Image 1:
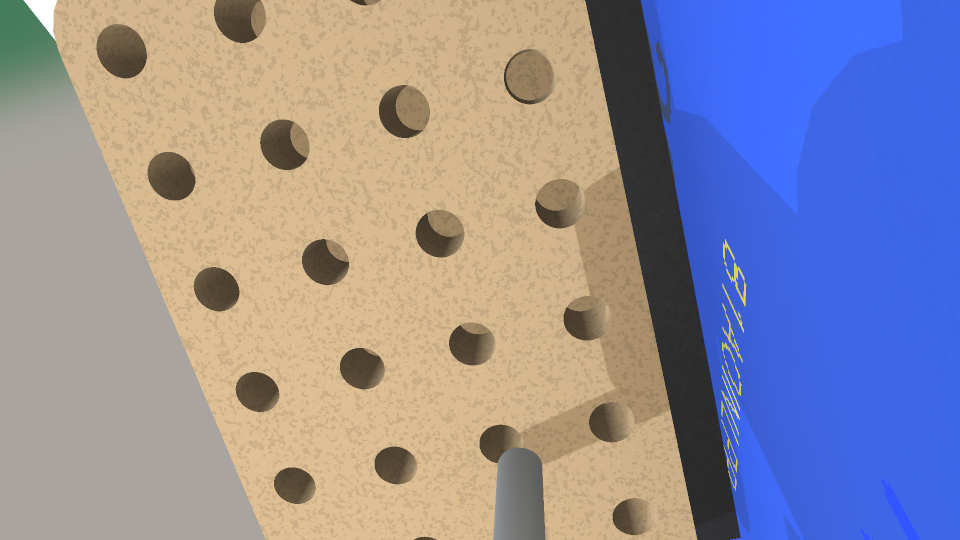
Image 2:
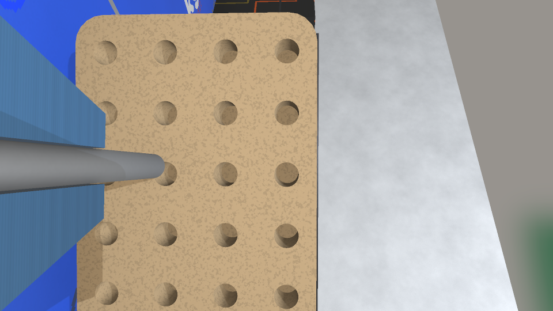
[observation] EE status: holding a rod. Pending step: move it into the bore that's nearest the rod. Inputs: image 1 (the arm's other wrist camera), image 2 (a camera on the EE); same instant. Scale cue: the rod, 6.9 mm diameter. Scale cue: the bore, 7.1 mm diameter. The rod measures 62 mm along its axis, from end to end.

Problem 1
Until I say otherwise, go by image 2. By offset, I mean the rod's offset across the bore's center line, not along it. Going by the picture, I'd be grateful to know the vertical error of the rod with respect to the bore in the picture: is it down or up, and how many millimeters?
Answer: Up, 2.8 mm
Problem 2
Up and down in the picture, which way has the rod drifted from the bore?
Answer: Up
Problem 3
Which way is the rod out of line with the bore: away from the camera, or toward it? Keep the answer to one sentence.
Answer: It is out of line away from the camera.
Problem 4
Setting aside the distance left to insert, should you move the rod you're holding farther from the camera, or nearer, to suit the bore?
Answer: Nearer
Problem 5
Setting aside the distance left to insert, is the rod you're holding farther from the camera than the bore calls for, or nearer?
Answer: Farther
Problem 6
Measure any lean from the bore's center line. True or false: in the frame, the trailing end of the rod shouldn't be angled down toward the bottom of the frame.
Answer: False
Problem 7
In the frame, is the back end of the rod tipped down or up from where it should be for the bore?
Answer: up
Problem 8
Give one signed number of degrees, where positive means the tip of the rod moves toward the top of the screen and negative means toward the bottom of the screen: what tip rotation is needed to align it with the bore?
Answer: 2
